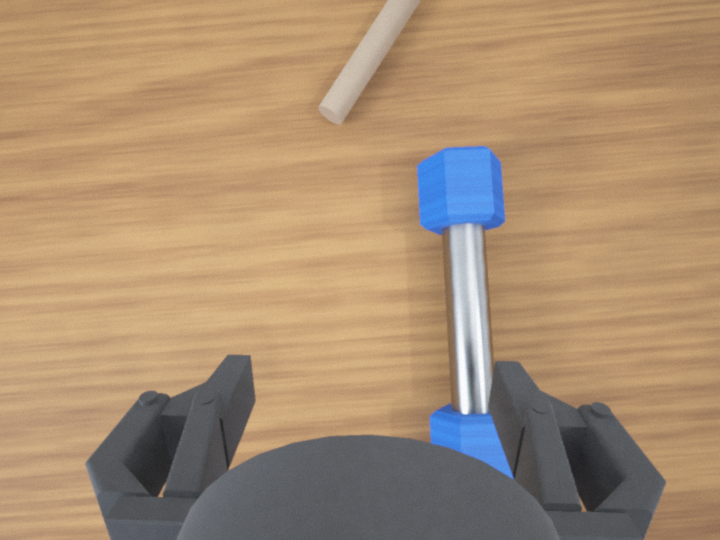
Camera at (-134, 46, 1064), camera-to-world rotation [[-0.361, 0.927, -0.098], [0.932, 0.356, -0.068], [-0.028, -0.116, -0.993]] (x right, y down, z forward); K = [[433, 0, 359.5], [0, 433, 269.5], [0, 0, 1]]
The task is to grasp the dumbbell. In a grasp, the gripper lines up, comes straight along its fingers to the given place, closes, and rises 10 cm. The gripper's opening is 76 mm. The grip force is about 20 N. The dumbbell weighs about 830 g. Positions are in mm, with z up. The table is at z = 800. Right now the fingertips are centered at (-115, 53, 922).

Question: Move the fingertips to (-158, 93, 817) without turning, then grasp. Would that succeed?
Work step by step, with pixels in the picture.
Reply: Open fingertips: (398, 309) and (533, 311)
Their height above the table: 17 mm
Way in: clear.
The fingers overlap it by 24 mm from their tips.
Width at the pads: 24 mm
Once gripped, the pads press on it about 5° from head-on.
Weight: about 830 g
Center of mass: (468, 316)
The pads can hold that.
Answer: Yes.

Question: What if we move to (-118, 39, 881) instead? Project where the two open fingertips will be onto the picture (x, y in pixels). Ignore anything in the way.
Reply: (252, 347) and (434, 351)

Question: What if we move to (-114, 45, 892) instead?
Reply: (254, 363) and (448, 367)

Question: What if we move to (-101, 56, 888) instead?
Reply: (271, 405) and (463, 410)

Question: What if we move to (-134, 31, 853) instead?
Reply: (266, 307) and (422, 310)

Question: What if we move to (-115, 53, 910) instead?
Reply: (263, 374) and (481, 379)

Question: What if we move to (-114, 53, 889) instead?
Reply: (274, 370) and (467, 375)

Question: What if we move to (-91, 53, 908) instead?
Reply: (238, 438) and (456, 445)

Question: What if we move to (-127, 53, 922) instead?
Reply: (267, 343) and (503, 349)
